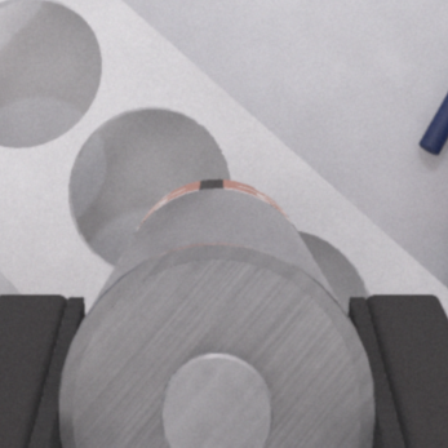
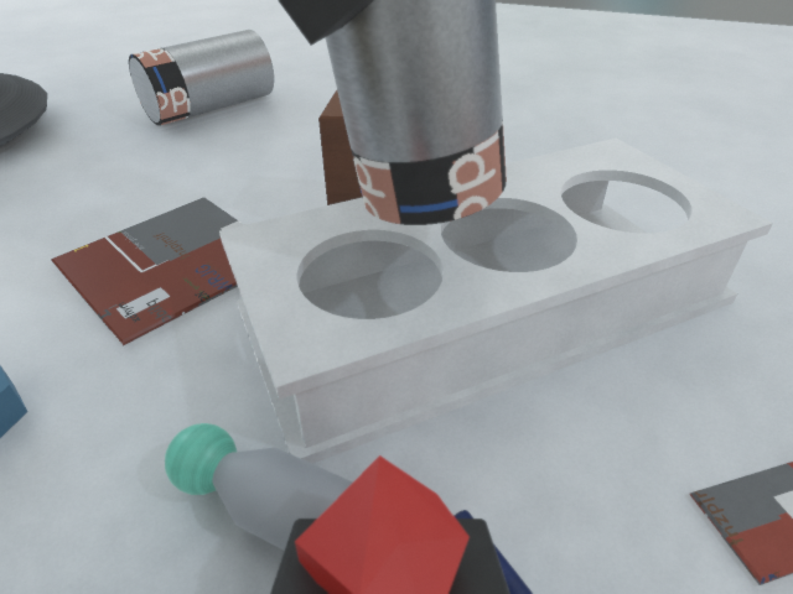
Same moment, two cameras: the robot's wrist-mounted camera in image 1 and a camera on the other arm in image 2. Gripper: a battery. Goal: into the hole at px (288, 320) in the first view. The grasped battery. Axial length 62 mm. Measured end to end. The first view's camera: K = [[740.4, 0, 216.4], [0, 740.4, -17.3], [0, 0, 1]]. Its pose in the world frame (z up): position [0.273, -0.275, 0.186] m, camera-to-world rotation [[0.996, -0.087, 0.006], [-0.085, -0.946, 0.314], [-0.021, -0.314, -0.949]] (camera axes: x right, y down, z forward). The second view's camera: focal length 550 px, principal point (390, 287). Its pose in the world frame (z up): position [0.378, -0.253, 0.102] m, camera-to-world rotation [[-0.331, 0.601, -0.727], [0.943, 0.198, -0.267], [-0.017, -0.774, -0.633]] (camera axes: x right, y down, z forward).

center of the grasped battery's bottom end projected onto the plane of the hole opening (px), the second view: (431, 248)
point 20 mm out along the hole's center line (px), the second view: (366, 196)
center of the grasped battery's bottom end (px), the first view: (216, 270)
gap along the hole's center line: 17 mm
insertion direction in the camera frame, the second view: [0.02, 0.77, 0.63]
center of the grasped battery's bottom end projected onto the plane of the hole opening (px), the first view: (218, 266)
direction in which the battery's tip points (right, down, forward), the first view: [0.00, 0.15, 0.99]
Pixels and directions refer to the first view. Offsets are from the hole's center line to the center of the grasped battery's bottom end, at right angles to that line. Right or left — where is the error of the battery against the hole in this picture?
Left
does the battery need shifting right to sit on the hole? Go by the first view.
yes
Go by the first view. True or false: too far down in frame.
False
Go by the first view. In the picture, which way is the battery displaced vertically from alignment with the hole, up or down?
Up
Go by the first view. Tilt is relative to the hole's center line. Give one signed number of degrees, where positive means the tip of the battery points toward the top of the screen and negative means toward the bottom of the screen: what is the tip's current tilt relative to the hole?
10
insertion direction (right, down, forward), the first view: [0.02, 0.31, 0.95]
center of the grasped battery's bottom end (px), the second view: (433, 189)
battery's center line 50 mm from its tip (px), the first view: (216, 370)
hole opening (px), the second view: (370, 269)
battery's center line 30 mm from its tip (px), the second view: (413, 53)
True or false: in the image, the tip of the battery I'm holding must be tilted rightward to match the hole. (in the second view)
False
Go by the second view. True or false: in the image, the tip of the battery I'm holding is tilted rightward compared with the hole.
True
